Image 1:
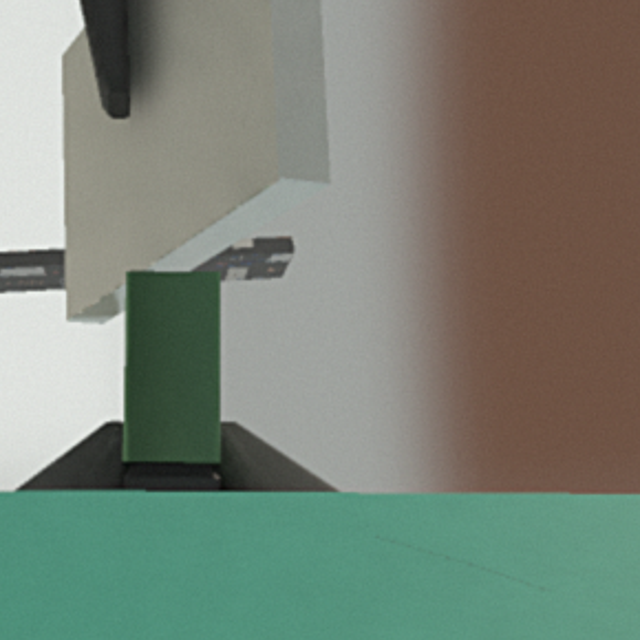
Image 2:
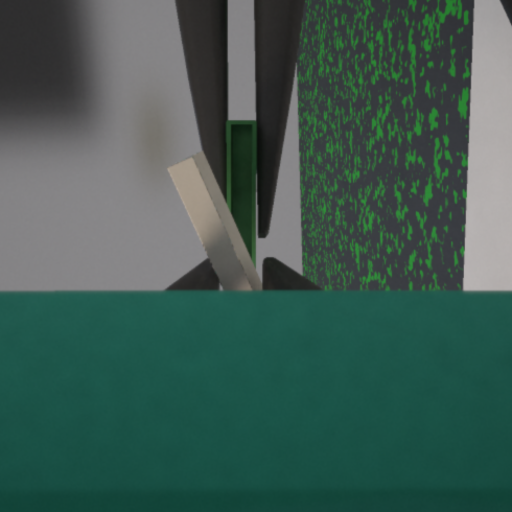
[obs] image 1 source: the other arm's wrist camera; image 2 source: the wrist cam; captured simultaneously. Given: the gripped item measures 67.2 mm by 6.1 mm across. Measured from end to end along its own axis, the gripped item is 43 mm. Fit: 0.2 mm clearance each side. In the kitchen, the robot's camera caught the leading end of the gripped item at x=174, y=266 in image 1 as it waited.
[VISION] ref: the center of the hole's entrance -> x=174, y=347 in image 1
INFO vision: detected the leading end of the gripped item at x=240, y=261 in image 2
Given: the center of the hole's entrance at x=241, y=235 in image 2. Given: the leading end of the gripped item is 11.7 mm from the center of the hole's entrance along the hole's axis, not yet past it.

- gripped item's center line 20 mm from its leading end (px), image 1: x=169, y=116
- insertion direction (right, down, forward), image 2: [0.03, -0.18, 0.98]
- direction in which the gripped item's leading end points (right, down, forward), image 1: [0.02, 0.99, -0.17]
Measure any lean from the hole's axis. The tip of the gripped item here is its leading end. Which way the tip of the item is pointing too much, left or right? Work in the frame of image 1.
It points too much to the right.
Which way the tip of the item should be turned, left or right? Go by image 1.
It should be turned to the left.
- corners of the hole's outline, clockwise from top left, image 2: x=230, y=124, x=252, y=124, x=251, y=340, x=230, y=340
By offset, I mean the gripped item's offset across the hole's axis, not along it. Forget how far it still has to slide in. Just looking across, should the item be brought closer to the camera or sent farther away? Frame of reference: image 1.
closer
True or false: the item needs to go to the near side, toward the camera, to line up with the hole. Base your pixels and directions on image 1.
True
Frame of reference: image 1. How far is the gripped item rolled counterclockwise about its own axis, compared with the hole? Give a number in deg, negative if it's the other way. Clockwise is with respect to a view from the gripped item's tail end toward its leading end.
24
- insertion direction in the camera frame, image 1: [-0.01, 0.99, -0.17]
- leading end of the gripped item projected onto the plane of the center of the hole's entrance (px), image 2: x=241, y=253
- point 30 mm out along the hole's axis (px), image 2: x=238, y=255
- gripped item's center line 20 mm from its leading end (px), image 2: x=241, y=277
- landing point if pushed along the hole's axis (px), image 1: x=173, y=356
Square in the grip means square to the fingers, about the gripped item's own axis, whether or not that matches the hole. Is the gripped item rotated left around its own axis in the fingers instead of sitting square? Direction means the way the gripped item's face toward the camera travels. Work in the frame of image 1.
no
